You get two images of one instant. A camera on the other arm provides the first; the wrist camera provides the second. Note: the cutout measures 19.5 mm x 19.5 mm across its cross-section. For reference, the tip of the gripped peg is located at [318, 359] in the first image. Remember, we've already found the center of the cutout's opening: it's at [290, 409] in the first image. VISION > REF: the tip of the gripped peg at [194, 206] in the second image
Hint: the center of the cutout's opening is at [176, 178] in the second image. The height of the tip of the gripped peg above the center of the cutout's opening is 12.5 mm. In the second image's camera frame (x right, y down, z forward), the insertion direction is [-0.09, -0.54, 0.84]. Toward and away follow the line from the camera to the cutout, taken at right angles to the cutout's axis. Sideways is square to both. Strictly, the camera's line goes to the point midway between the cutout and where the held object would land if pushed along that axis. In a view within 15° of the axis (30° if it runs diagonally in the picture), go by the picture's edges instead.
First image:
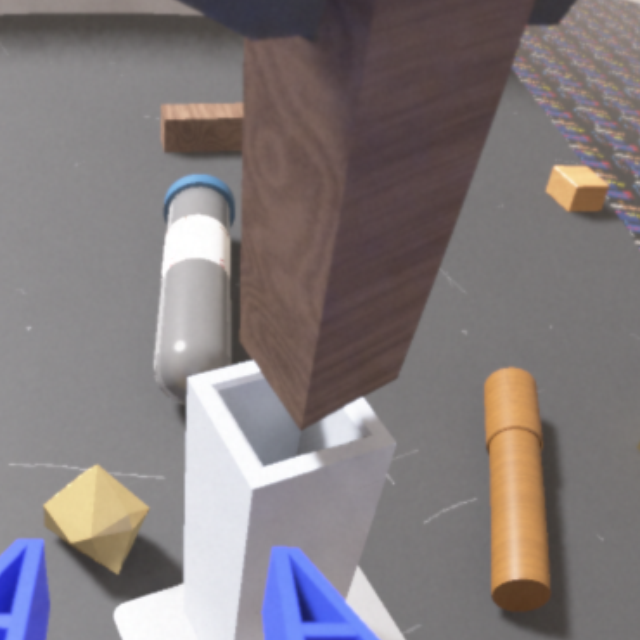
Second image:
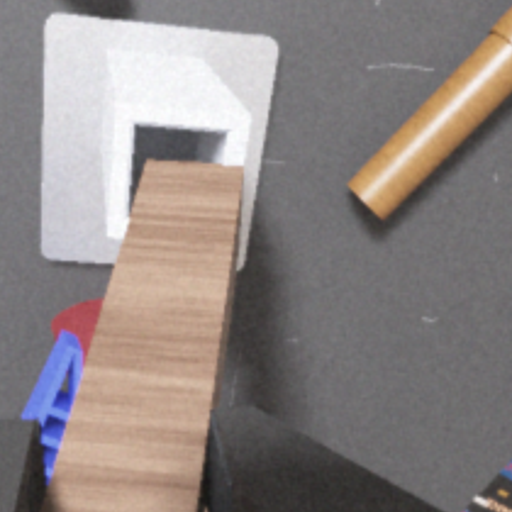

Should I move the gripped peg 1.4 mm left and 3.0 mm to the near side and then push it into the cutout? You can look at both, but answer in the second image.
Not yet. Swing the gripped peg's tail end 17° right and 10° to the near side, pivoting on its tip. Twist it 7° clockwise, as seen from its tail end. Then make that move, and guide it straight in.
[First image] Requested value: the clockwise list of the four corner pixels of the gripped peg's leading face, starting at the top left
[239, 341], [334, 294], [397, 378], [300, 431]
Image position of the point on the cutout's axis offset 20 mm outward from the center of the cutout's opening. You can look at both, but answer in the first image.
[304, 320]
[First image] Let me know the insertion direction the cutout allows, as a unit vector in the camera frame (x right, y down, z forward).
[-0.08, 0.67, 0.74]
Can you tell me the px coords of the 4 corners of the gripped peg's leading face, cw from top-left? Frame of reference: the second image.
[146, 159], [244, 165], [239, 248], [150, 243]
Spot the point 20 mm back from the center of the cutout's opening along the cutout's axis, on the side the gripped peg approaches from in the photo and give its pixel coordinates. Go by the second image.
[186, 206]
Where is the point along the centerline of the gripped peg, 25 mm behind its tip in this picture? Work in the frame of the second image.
[179, 281]
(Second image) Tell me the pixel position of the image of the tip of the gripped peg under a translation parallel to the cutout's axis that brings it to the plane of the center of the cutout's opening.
[188, 188]
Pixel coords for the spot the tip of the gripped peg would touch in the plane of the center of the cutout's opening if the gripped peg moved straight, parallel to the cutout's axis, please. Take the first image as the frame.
[308, 413]
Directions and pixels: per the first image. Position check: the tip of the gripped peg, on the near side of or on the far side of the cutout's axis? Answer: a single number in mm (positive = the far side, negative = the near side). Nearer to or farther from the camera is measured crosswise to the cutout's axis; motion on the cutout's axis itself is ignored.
-0.2
